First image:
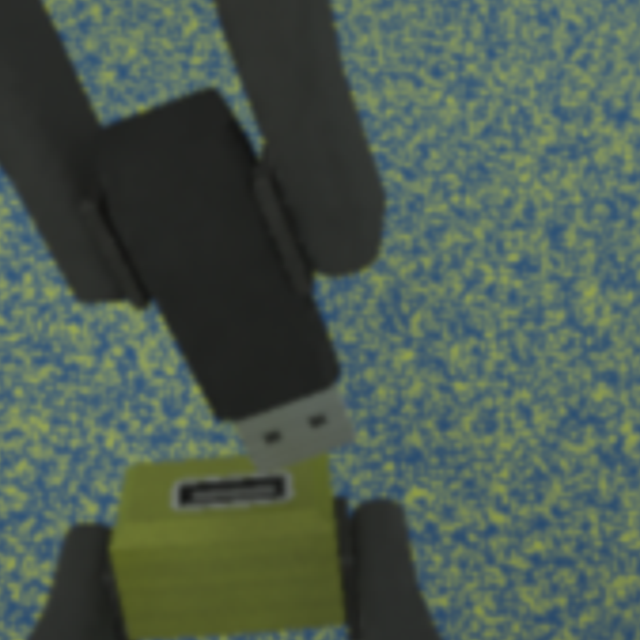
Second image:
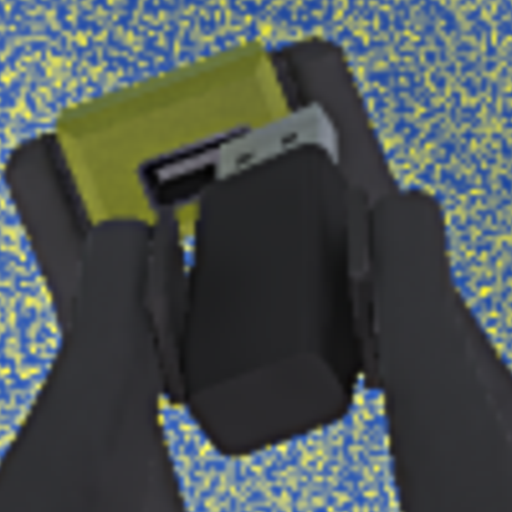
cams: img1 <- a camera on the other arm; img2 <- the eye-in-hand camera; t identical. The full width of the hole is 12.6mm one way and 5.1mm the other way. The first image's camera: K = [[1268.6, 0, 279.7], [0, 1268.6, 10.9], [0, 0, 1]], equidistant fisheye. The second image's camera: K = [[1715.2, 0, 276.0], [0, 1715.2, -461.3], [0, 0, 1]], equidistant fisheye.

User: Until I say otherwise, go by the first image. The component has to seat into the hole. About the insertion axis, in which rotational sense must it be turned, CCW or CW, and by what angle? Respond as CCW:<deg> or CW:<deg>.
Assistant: CW:7
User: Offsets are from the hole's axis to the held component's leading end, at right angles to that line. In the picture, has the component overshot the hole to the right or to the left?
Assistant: It has overshot to the right.
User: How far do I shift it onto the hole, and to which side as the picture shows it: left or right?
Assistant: 9 mm to the left
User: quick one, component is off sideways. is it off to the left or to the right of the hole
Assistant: to the right
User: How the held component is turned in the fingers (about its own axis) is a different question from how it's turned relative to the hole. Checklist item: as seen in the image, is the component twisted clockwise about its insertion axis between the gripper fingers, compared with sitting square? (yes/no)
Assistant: No
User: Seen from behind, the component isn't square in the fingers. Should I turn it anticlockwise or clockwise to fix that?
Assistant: clockwise
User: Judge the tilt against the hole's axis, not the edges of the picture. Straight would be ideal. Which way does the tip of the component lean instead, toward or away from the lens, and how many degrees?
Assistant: Away from the lens, 17°
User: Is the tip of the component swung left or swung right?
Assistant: It's swung right.
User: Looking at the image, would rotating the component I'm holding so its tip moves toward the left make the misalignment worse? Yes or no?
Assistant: No
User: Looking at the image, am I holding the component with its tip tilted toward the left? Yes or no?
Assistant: No
